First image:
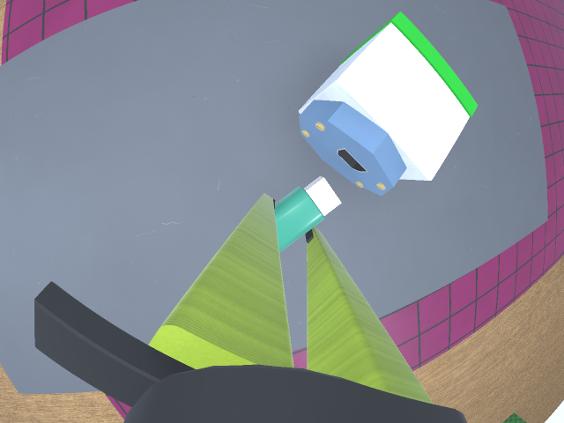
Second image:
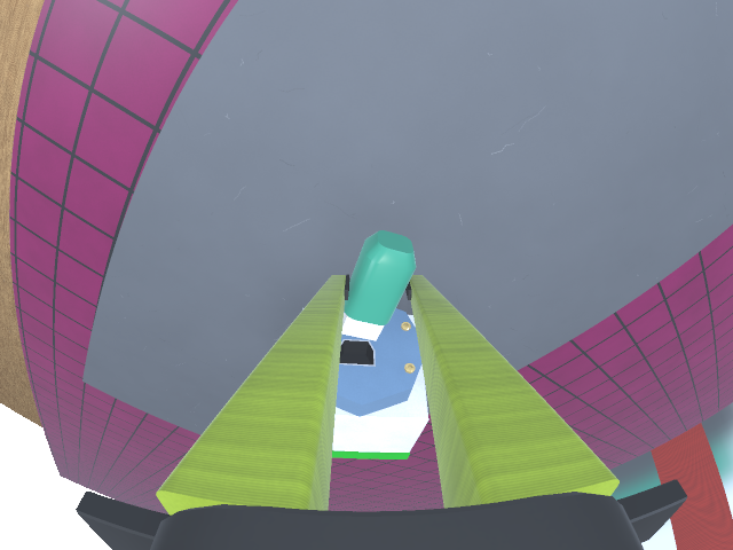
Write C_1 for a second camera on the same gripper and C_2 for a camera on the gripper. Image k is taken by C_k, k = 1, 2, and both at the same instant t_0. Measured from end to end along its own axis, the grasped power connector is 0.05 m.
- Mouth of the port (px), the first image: (350, 160)
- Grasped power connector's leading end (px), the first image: (329, 188)
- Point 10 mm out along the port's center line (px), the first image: (340, 173)
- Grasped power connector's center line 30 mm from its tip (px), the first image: (287, 220)
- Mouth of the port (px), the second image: (356, 352)
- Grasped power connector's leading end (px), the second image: (358, 327)
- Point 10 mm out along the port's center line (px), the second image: (357, 341)
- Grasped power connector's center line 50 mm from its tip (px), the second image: (395, 241)
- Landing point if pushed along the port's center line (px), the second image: (354, 351)
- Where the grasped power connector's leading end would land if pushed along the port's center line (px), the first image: (350, 161)
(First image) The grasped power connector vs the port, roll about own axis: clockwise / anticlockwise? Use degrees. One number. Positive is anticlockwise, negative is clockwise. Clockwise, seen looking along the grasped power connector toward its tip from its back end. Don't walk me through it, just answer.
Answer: 0
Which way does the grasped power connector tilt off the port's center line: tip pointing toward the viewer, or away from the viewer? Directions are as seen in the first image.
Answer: Toward
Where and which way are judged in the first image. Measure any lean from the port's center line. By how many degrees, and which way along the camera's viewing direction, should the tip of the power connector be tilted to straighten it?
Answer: 3° away from the camera
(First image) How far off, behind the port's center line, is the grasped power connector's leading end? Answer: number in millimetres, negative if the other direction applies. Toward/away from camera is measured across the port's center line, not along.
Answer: +1
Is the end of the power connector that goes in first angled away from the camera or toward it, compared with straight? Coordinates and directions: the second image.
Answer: toward
